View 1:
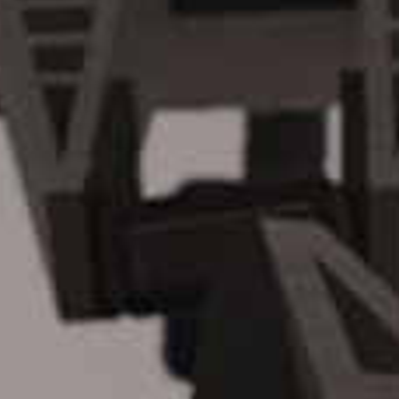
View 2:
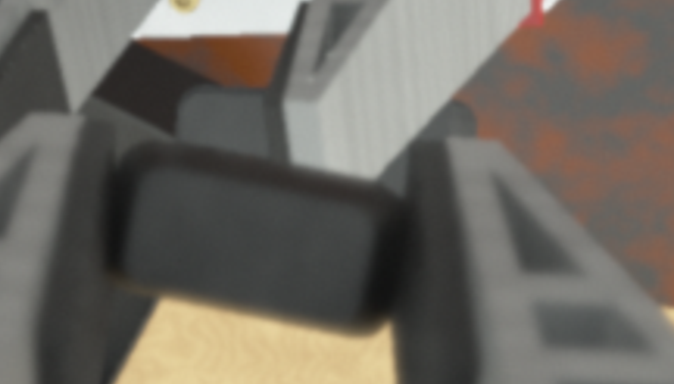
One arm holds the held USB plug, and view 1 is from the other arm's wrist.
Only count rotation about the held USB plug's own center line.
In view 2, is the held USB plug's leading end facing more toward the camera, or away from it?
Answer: away
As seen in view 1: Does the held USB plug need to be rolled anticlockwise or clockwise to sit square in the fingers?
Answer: clockwise
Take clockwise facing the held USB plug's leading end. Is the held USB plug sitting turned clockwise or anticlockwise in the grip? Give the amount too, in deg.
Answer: anticlockwise, 8°
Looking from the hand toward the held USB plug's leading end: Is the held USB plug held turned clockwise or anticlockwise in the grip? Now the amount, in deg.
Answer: clockwise, 8°
